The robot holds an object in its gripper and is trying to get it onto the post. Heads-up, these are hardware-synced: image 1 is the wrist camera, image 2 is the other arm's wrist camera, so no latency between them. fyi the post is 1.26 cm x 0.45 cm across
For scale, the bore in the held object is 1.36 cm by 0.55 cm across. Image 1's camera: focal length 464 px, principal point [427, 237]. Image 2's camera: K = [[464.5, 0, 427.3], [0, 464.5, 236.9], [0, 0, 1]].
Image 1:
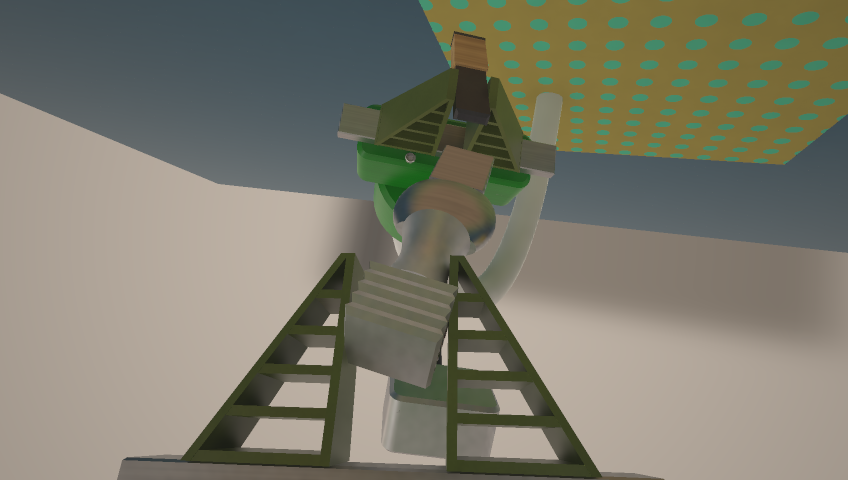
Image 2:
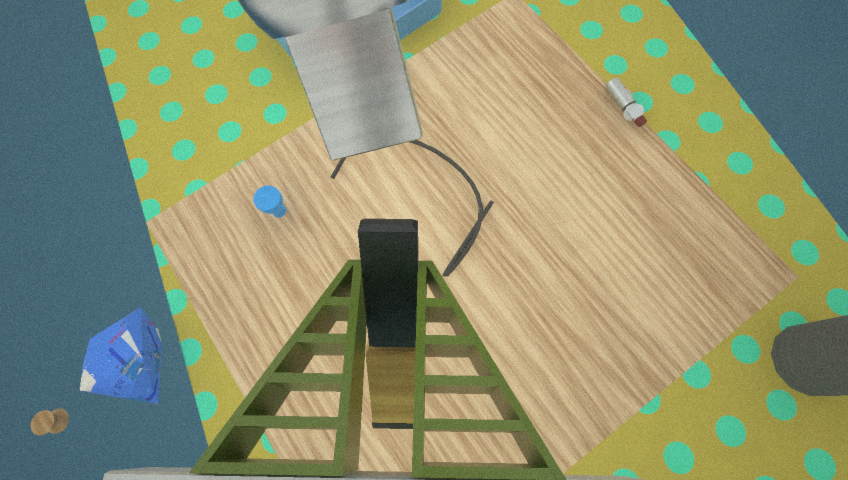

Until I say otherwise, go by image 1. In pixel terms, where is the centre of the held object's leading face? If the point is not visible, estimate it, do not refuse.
[467, 161]
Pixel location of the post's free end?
[471, 118]
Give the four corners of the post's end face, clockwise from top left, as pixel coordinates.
[458, 112], [486, 118], [484, 123], [456, 118]
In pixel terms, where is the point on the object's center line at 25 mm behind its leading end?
[450, 202]
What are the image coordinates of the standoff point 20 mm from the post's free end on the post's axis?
[473, 149]
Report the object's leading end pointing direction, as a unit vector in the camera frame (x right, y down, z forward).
[0.27, -0.61, 0.75]
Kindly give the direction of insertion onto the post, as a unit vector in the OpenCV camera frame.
[0.04, -0.69, 0.72]
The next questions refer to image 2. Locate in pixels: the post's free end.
[388, 221]
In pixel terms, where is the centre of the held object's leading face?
[377, 141]
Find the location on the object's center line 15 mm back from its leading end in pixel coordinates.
[350, 56]
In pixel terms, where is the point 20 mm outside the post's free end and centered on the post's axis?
[383, 132]
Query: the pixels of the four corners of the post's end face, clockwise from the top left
[364, 218], [412, 219], [412, 224], [363, 224]
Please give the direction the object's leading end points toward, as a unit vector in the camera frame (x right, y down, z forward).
[0.24, 0.82, 0.52]
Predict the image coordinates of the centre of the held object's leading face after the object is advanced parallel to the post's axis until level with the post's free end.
[383, 234]
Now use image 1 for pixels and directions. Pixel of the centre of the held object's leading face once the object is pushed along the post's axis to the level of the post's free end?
[466, 129]
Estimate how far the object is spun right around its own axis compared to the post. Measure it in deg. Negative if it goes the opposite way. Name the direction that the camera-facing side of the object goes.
-4
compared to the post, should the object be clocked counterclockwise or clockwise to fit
clockwise
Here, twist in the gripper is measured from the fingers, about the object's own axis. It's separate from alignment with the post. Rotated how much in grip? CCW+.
-9°
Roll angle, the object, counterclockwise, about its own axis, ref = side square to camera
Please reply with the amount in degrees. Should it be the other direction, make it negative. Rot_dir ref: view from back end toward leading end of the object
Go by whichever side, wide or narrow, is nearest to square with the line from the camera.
9
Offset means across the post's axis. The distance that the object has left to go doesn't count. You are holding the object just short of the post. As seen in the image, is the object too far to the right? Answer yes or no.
No
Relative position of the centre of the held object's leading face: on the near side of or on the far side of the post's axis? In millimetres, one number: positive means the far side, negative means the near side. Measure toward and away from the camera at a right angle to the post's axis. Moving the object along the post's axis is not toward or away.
4.5
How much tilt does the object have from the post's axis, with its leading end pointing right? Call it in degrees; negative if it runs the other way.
13
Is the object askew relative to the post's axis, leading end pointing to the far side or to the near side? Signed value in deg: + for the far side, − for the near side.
6
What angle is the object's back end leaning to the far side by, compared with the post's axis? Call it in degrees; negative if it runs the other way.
-6
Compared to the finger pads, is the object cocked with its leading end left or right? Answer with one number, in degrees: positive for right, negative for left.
13
